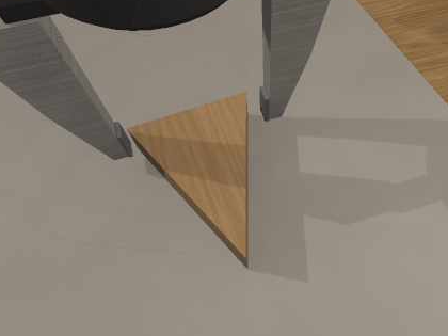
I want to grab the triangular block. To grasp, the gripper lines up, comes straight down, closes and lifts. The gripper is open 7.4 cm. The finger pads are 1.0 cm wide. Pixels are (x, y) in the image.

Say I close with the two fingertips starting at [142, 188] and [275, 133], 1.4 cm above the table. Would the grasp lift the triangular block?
Yes.
